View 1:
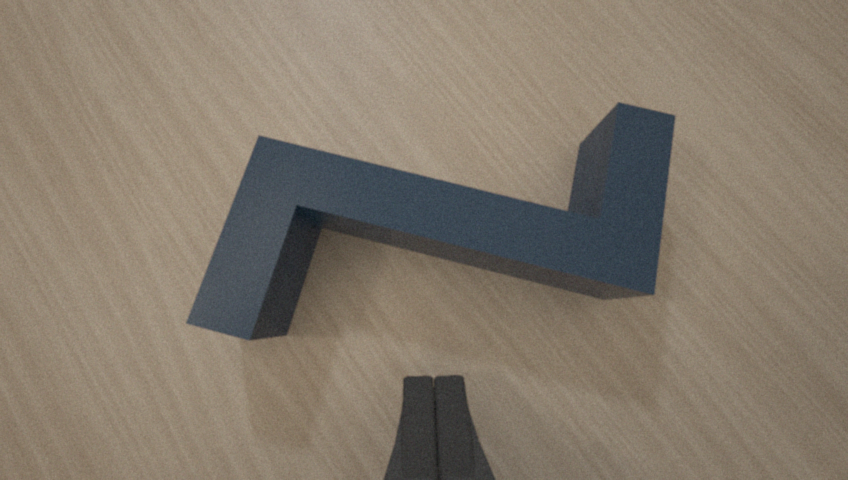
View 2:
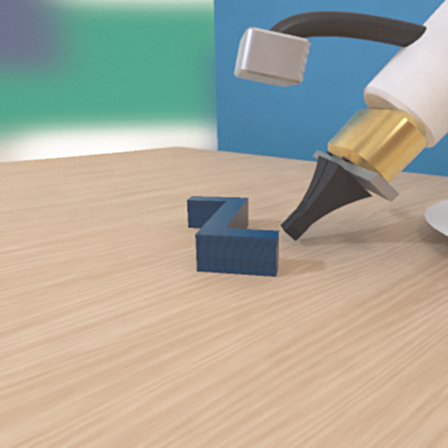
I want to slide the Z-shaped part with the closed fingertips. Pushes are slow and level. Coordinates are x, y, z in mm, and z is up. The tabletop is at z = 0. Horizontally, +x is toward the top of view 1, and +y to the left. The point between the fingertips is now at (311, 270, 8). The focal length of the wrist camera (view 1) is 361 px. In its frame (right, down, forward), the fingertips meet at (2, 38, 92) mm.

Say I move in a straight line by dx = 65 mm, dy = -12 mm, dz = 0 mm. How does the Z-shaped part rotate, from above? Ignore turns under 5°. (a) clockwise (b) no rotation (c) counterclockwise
c

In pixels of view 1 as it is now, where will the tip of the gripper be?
(474, 154)

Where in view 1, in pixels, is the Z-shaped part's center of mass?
(445, 224)
